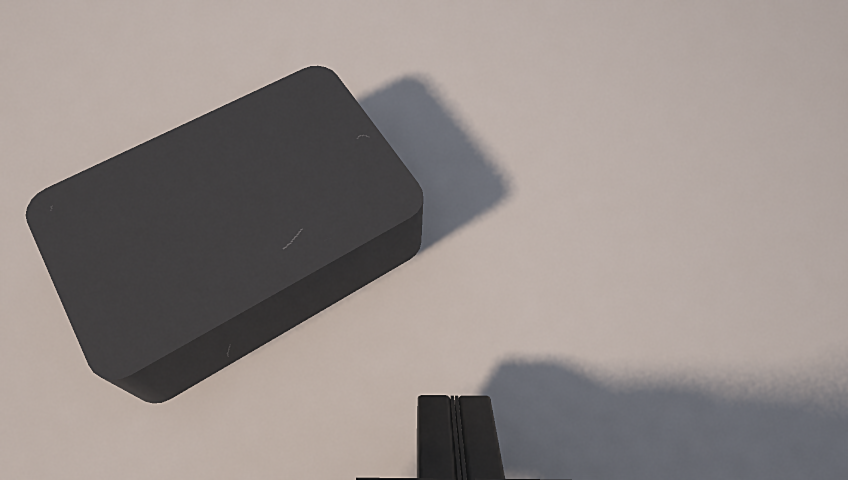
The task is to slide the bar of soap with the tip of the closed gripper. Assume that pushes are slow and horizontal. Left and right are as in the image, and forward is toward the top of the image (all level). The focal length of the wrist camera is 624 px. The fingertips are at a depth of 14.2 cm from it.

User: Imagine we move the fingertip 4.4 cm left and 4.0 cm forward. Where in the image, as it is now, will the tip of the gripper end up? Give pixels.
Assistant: (274, 258)

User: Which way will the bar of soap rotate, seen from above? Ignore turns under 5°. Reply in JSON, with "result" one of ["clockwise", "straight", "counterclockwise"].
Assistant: {"result": "straight"}
